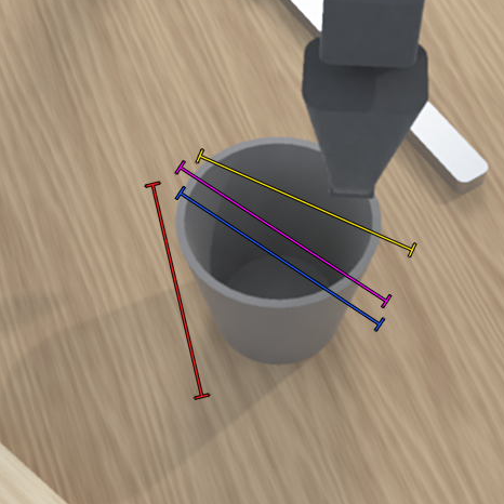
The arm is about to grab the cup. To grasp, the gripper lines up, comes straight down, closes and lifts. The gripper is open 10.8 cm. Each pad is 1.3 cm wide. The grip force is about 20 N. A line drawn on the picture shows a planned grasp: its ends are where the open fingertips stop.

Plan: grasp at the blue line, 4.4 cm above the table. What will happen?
It's held firmly, and lifts cleanly.
